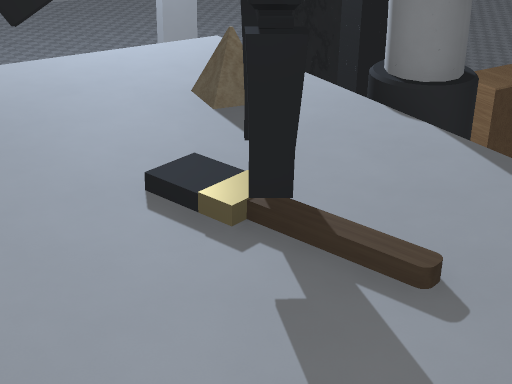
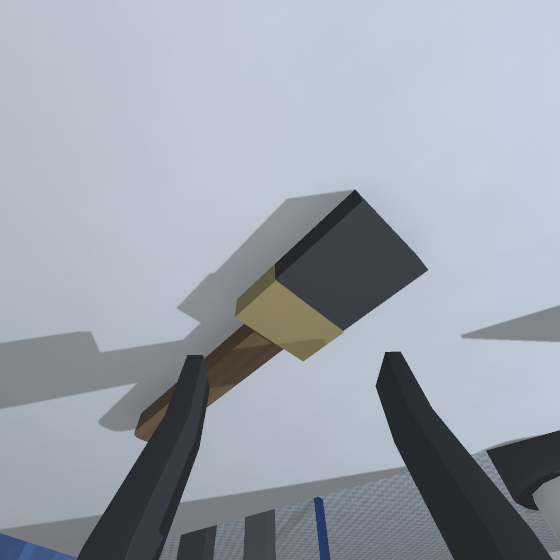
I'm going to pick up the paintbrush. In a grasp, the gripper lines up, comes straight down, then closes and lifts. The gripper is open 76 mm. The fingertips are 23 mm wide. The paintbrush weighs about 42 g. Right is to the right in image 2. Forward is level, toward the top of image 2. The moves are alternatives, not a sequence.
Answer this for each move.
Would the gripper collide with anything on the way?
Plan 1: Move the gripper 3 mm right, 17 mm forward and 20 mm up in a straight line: No
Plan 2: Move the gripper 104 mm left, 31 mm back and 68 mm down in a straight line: Yes
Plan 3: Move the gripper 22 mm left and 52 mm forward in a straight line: No
